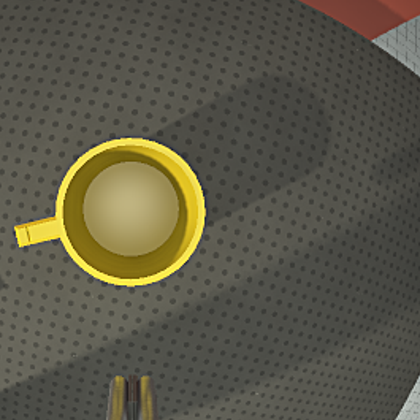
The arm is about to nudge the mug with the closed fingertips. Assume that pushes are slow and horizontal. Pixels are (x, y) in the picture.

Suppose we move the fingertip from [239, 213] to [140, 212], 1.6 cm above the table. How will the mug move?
It slides along with almost no turn.
